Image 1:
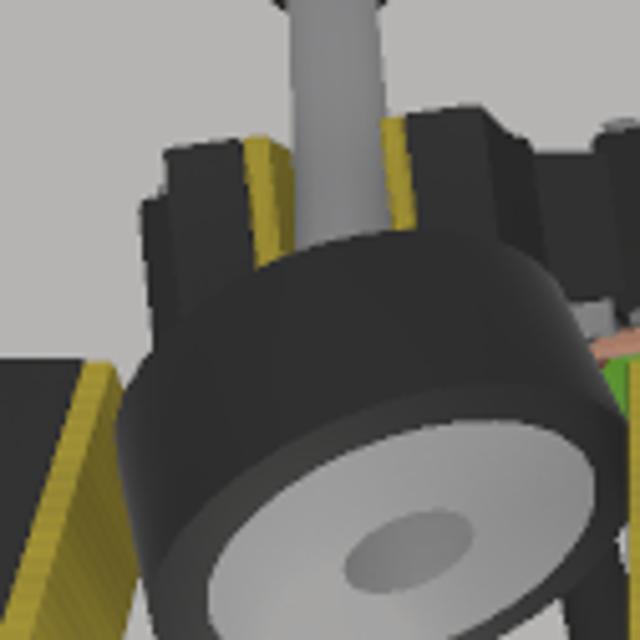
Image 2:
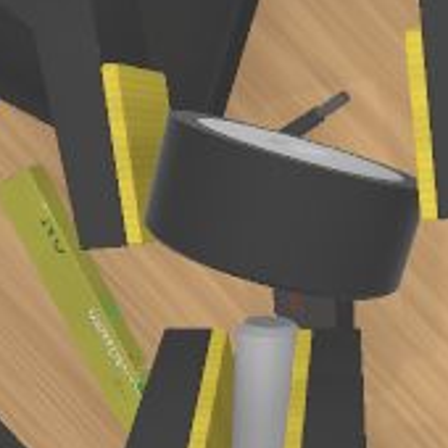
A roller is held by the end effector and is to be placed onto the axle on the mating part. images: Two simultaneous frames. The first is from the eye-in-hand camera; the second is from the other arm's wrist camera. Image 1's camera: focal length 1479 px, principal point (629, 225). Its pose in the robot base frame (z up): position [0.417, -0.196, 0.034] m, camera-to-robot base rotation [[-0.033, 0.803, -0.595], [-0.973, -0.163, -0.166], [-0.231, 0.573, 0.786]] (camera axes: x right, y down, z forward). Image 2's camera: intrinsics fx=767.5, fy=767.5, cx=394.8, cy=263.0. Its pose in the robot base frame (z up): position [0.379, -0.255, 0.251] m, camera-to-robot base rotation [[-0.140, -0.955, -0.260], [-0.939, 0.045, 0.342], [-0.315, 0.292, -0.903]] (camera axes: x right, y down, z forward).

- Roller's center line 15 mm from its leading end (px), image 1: (403, 533)
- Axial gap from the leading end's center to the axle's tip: 10.4 mm
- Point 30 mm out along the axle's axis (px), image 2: (278, 125)
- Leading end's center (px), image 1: (354, 391)
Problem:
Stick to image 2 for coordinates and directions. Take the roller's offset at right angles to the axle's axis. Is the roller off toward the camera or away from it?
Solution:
away
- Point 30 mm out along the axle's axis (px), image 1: (371, 606)
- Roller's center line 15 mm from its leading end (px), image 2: (300, 160)
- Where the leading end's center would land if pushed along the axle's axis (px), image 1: (348, 300)
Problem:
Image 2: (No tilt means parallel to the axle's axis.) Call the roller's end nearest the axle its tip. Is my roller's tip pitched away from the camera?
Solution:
Yes.
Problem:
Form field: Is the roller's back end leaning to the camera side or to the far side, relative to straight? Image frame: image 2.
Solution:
The back end leans 4° to the camera side.
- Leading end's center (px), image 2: (274, 253)
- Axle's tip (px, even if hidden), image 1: (352, 314)
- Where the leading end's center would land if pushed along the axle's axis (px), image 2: (271, 318)
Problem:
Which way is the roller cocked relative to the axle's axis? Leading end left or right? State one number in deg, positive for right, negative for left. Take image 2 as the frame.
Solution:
-12
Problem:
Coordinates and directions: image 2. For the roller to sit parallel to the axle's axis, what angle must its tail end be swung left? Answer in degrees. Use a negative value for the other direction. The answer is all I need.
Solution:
12
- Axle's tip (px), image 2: (268, 321)
